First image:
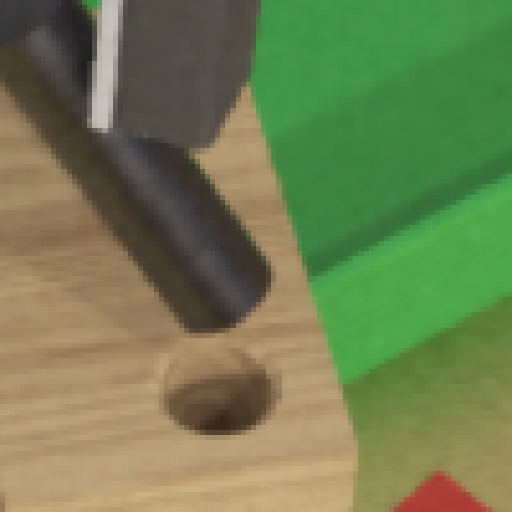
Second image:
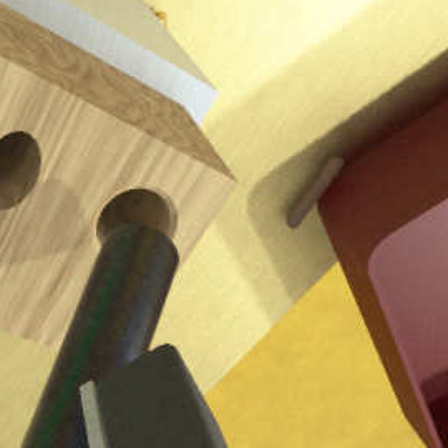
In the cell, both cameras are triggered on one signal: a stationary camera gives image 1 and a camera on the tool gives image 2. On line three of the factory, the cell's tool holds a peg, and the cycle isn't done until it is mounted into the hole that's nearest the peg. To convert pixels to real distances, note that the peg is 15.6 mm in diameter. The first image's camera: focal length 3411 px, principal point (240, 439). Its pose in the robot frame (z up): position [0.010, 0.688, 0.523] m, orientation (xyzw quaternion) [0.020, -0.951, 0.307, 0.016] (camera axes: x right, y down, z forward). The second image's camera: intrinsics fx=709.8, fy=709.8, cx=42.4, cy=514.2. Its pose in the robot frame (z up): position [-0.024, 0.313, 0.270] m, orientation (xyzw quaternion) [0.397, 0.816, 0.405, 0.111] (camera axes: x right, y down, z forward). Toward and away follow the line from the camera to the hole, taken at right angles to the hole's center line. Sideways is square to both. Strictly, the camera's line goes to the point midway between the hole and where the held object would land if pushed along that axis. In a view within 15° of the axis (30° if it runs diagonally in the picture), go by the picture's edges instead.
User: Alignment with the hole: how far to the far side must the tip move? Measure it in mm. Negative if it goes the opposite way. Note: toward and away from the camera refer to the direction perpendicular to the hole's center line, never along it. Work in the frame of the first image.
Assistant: -4

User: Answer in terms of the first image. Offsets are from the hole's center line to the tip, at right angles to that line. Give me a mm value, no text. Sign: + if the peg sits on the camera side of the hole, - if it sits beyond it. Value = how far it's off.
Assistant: -4

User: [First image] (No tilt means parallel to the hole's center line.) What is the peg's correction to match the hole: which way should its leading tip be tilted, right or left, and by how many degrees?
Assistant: Left, 31.4 degrees

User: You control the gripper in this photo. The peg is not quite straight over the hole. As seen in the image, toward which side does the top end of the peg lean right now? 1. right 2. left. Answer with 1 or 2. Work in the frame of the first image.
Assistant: 2

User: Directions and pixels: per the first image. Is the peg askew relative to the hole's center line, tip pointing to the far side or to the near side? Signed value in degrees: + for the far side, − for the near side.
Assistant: -8.8
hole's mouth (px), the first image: (217, 384)
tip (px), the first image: (224, 293)
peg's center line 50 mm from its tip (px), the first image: (43, 46)
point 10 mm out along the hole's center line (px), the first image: (219, 342)
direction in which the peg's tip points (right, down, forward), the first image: [0.48, 0.63, 0.61]
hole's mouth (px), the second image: (134, 228)
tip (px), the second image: (140, 254)
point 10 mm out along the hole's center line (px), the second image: (145, 252)
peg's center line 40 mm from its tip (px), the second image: (77, 422)
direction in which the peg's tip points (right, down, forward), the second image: [0.33, -0.87, 0.37]
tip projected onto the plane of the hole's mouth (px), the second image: (122, 216)
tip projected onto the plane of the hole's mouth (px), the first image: (220, 362)

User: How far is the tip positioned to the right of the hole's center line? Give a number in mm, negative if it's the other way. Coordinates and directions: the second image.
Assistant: -1

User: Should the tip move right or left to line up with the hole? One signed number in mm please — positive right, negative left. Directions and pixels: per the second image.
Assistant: 1
